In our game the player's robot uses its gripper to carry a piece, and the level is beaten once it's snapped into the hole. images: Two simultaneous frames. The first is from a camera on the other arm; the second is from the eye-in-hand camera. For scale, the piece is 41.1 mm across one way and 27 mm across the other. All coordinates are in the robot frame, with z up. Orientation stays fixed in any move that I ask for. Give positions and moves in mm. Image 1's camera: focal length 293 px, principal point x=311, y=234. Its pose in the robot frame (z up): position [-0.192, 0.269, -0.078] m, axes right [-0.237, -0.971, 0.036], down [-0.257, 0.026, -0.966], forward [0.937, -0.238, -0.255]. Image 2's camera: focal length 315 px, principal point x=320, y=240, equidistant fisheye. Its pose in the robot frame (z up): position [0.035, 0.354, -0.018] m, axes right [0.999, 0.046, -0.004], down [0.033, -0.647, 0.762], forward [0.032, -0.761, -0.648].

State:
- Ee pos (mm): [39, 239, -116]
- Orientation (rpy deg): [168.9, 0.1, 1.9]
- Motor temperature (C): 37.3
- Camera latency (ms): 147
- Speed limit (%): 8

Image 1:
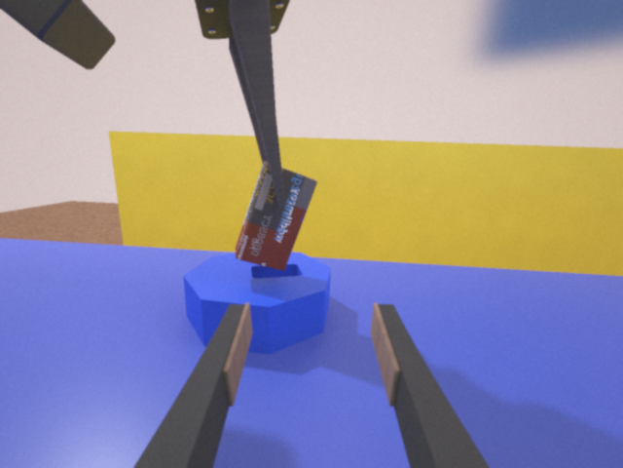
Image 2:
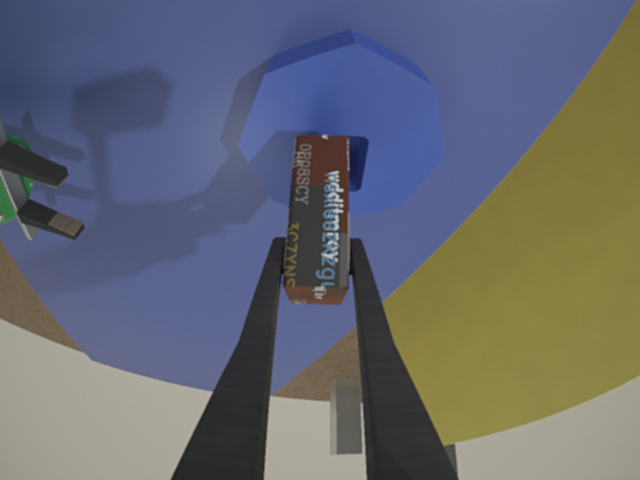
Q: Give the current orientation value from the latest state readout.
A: [168.9, 0.1, 1.9]
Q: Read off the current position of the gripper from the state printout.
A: [39, 239, -116]
